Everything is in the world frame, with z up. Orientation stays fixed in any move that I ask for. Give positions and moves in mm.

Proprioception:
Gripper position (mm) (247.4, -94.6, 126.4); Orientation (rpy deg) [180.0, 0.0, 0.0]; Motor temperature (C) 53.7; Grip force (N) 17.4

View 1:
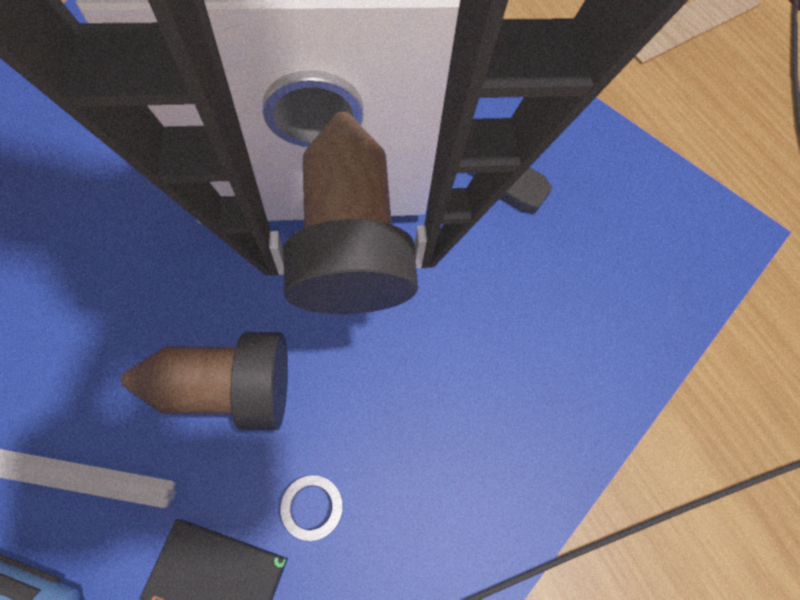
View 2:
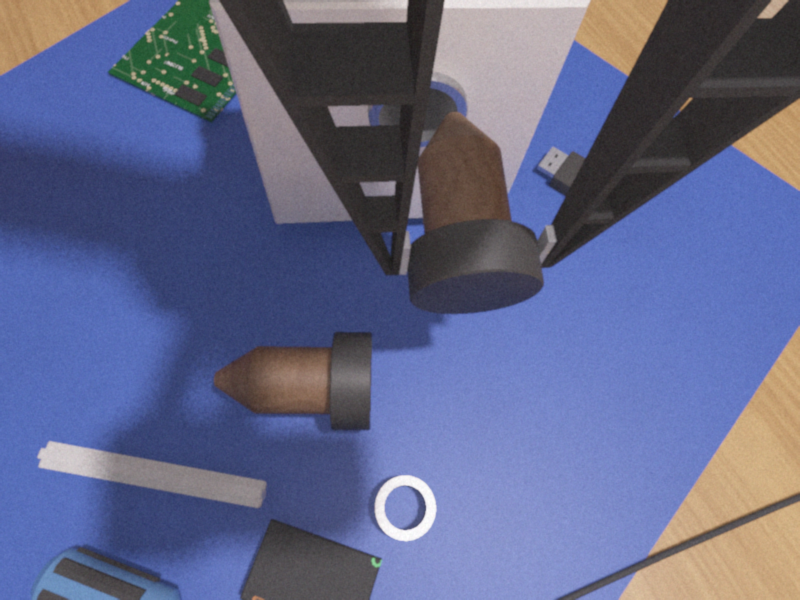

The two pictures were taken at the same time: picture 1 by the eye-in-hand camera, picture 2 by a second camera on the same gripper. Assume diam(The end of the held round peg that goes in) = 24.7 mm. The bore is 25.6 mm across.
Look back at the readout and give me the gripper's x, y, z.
(247.4, -94.6, 126.4)
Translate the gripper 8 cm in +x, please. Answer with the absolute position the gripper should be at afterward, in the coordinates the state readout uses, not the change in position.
(327.4, -94.6, 126.4)
